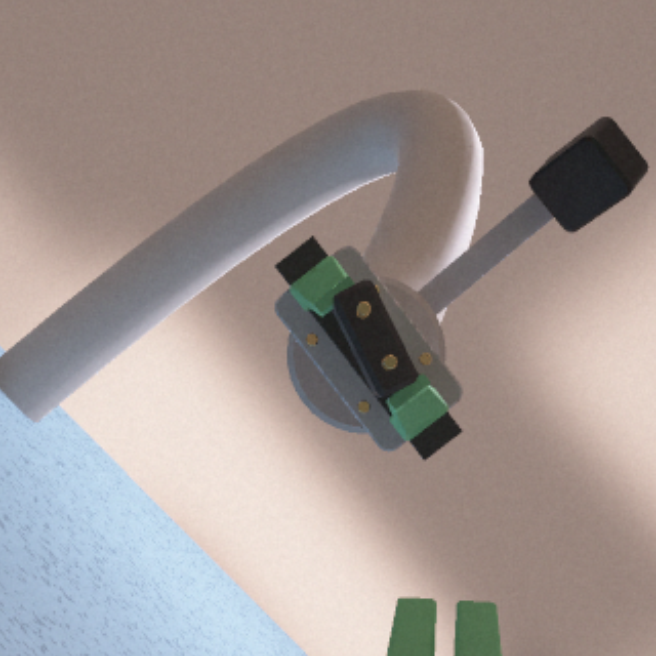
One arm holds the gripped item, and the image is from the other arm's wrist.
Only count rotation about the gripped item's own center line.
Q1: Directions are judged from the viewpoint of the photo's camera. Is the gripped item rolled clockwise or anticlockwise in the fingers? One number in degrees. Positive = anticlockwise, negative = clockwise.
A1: -11.3
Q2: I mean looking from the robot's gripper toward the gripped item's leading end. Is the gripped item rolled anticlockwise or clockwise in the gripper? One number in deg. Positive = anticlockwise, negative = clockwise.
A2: 11.3
